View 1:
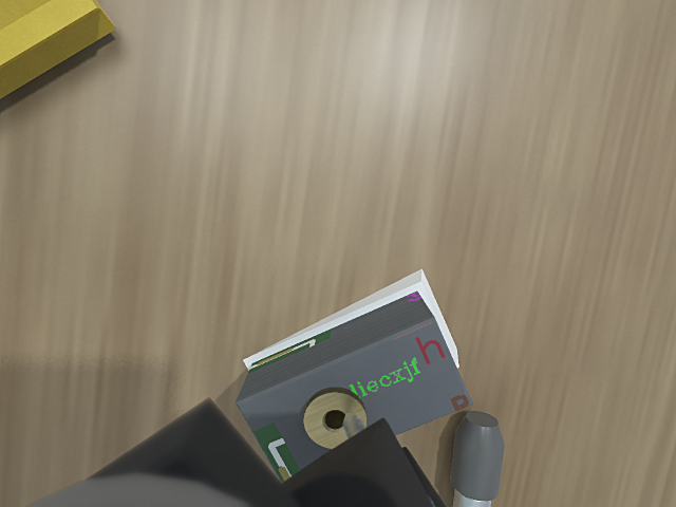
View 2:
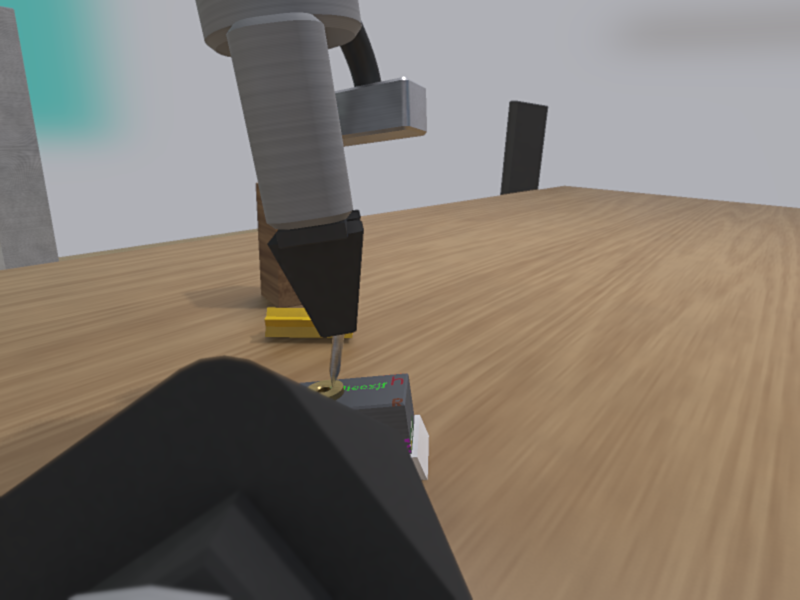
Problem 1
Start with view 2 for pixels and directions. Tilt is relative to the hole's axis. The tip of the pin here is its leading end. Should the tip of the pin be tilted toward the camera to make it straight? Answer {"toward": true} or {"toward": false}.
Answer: {"toward": false}
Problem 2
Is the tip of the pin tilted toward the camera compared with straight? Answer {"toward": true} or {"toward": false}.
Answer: {"toward": true}
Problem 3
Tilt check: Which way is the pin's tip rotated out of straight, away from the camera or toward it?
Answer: The tip is rotated 5° toward the camera.
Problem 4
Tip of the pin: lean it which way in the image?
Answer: Right
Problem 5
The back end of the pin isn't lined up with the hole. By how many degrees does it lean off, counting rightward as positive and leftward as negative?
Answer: +16°
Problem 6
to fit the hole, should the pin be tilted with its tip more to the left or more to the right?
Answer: right
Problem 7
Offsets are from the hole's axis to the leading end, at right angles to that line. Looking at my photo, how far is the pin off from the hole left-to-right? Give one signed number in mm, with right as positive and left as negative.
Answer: +4.0 mm
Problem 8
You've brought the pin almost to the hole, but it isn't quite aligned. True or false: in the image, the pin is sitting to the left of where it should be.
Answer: False
